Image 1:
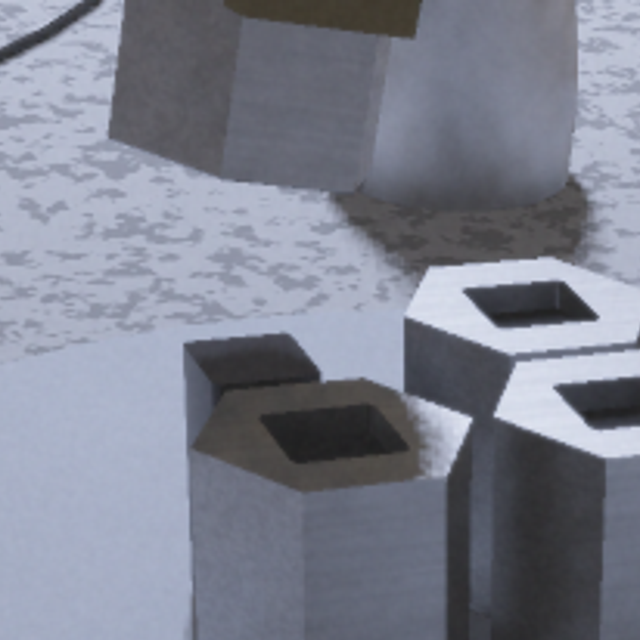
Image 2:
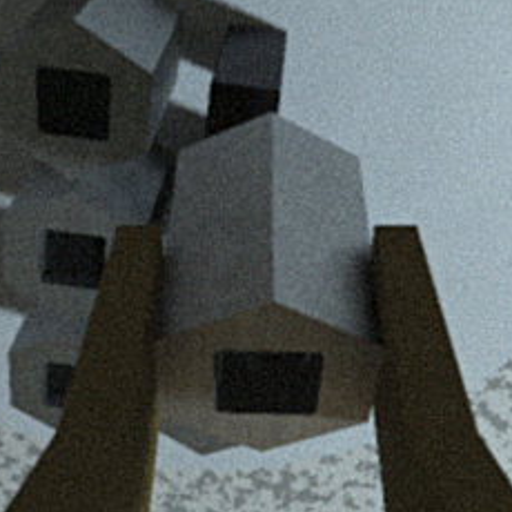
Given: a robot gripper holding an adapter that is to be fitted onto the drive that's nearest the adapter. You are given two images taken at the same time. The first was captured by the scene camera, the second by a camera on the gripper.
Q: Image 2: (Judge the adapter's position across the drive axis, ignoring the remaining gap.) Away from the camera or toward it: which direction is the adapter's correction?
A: Toward the camera.

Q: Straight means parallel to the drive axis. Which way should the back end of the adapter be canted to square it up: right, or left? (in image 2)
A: It should be canted left.

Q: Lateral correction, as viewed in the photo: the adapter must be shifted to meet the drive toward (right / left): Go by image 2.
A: Left

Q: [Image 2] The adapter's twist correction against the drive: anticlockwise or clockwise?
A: The twist correction is clockwise.

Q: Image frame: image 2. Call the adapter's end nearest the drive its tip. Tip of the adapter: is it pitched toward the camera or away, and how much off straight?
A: Toward, 11°

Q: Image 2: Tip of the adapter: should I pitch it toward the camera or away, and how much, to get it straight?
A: Away, 11°

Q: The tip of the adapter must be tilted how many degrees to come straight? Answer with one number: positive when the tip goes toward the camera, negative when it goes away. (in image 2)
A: -11°
